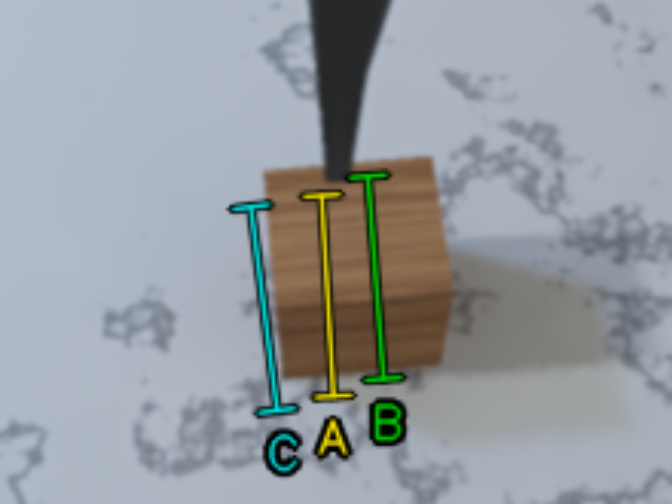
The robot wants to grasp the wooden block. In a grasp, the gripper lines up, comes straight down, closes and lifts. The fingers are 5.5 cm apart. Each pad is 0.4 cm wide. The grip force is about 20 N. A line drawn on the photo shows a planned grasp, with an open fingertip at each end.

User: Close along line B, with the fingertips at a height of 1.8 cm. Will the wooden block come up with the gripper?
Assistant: Yes
